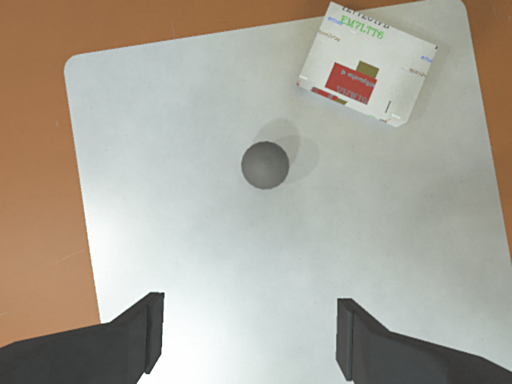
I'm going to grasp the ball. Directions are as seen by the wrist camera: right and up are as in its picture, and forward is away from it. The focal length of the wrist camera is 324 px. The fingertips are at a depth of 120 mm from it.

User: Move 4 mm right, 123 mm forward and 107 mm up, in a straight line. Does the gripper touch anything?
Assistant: No.

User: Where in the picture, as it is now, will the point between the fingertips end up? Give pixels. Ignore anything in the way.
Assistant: (258, 115)

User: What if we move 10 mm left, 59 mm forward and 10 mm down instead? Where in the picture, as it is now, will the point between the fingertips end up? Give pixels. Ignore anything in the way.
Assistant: (233, 300)

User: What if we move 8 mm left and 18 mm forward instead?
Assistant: (231, 308)

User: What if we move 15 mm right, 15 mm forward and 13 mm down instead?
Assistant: (287, 341)

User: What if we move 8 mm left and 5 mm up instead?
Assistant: (228, 312)
